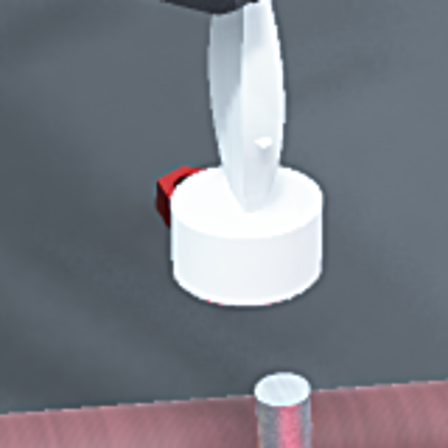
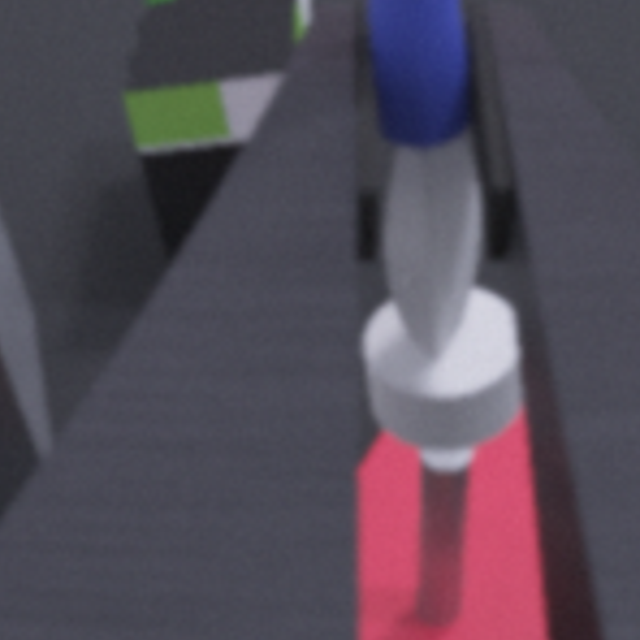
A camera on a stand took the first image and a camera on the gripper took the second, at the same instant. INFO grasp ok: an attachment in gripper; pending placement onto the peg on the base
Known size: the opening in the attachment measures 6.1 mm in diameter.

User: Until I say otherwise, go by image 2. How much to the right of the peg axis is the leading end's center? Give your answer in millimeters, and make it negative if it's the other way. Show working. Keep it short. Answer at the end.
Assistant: Leading end at (447, 397), peg at (446, 450)
Gap along the axis ≈ 13.6 mm
Pushed straight on, it lands at (443, 483)
Its miss has a component of 1.1 px to the left
Scale that way ≈ 9.42 px/mm
Offset = 1.1 / 9.42 = 0.1 mm
Final answer: -0.1
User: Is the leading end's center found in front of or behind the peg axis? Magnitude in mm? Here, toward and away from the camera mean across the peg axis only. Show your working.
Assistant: Image 2: leading end at (447, 397), peg at (446, 450)
Image 1: leading end at (246, 268), peg at (282, 389)
Let g be the gap along the axis, d the offset away from image 2's camera, and s the offset to the right in image 2
s ≈ -0.1 mm
In image 2 it looks 5.4 mm out along the axis: 0.66 g + 0.75 d = 5.4
In image 1 it looks 13.0 mm out along the axis: 0.78 g - 0.49 d - 0.39 s = 13.0
Solving: g = 13.6 mm, d = -4.8 mm
Final answer: in front, 4.8 mm
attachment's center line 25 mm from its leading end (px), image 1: (245, 57)
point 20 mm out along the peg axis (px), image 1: (272, 237)
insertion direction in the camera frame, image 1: [0.21, 0.78, 0.59]
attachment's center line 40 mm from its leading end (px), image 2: (420, 72)
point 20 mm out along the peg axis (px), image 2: (452, 318)
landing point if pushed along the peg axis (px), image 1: (253, 369)
